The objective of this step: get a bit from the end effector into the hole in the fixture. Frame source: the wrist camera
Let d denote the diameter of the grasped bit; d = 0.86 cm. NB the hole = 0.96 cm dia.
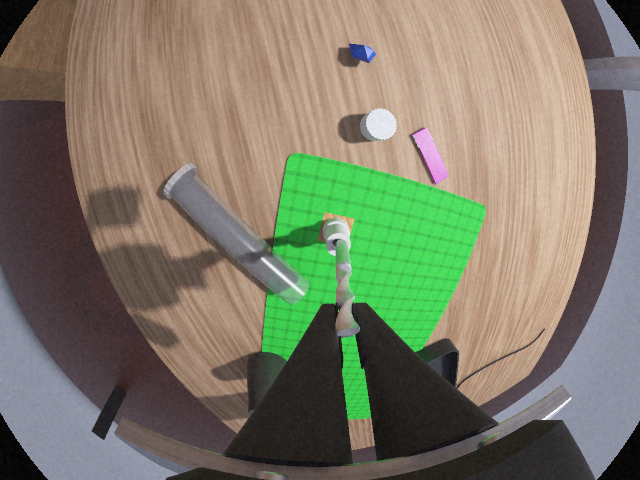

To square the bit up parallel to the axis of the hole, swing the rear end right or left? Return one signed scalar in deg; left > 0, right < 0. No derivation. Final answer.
-2.2
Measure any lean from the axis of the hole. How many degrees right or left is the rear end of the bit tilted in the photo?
2.2° left.
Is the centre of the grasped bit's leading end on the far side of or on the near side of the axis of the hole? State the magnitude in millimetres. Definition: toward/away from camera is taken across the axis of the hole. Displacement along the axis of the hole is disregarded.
0.8 mm to the near side
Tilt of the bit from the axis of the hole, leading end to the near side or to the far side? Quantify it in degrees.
2.6 degrees to the far side
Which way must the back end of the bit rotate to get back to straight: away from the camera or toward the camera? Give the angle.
Away from the camera, 2.6°
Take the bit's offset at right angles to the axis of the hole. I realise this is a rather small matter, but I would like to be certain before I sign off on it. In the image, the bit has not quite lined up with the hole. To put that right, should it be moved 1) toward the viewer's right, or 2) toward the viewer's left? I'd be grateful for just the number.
2
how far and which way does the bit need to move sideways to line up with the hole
2.2 mm left
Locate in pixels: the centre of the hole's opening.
(338, 244)
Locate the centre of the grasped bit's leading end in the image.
(341, 244)
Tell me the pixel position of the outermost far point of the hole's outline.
(339, 251)
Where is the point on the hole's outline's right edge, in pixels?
(344, 243)
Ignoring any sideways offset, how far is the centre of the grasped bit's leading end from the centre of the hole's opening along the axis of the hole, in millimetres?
2.7 mm
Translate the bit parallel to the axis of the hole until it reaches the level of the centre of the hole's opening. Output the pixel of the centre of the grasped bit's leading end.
(341, 243)
